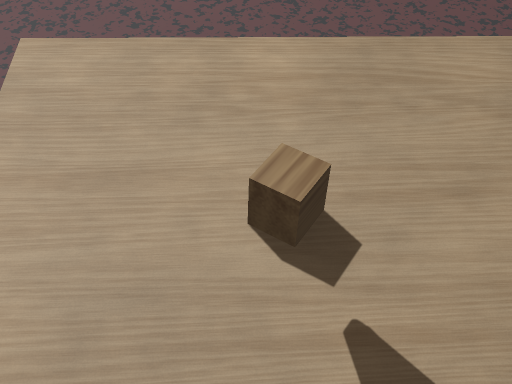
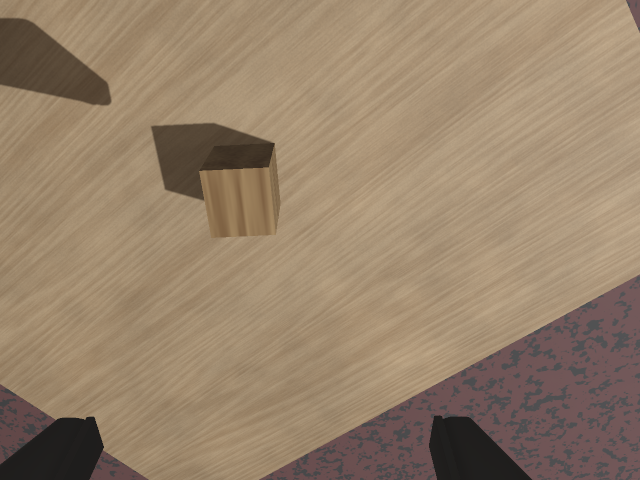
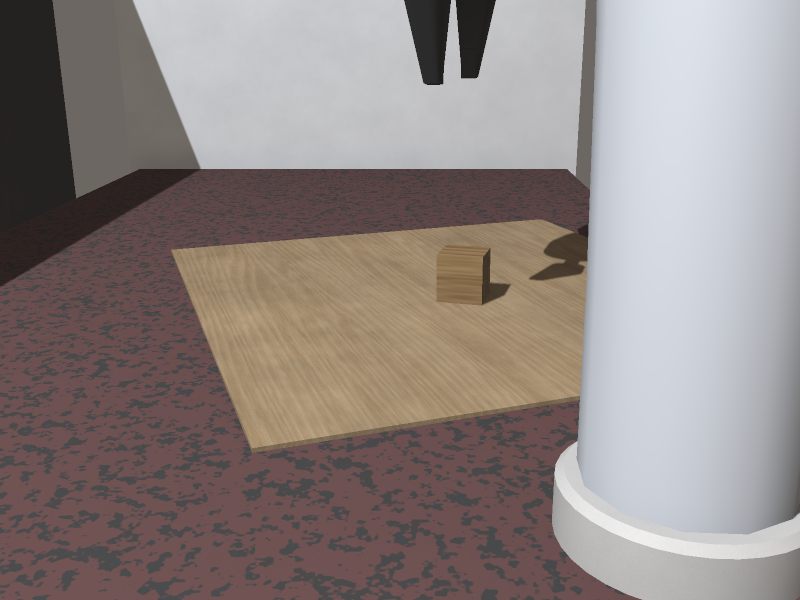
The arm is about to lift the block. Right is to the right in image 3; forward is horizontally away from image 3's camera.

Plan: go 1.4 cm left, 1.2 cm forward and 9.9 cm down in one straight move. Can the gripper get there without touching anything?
Yes.
